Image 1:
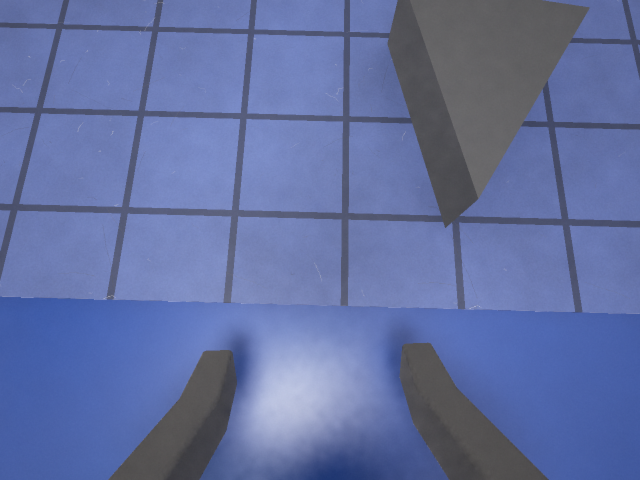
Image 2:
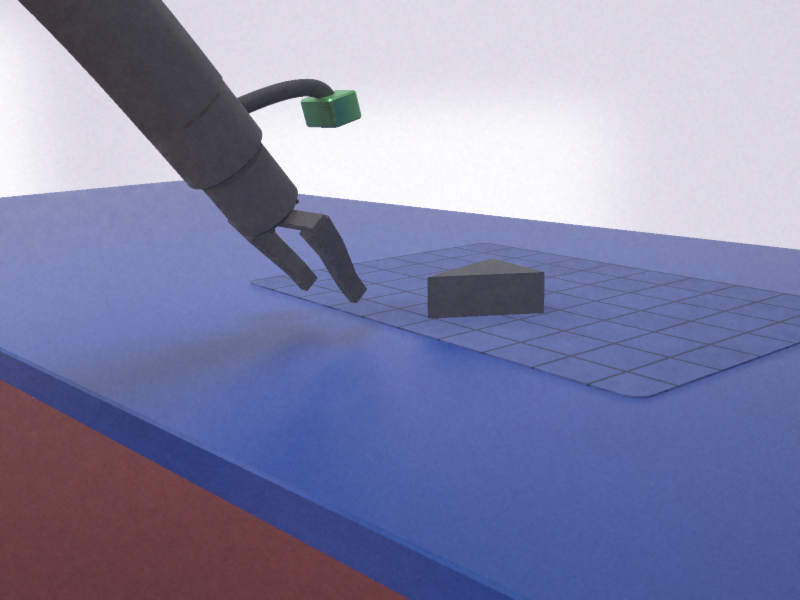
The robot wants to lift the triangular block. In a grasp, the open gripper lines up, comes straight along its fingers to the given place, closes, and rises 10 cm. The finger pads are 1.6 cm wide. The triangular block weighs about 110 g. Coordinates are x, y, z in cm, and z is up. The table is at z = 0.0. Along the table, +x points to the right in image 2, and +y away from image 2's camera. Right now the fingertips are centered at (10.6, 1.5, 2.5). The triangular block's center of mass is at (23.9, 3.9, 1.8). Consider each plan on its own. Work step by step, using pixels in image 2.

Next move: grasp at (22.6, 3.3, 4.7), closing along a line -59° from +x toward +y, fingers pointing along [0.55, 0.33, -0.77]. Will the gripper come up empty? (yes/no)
Open fingertips: (455, 252) and (493, 262)
Their height above the table: 4.7 cm
Way in: clear.
Between the pads: nothing. They close 0.8 cm short of it.
Answer: yes

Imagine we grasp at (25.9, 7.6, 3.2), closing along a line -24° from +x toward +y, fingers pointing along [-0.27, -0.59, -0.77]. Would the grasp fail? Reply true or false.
Open fingertips: (477, 262) and (536, 266)
Their height above the table: 3.2 cm
Way in: clear.
The fingers overlap it by 0.6 cm from their tips.
They meet a corner or a slope.
That's too steep for friction to hold.
Answer: true

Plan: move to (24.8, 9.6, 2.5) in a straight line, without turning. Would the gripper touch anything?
Path of the gripper's tip: (333, 289) to (492, 267)
Height above the table: 2.5 cm to 2.5 cm
After 7.3 cm, a finger hits the triangular block at (443, 279).
Answer: Yes.
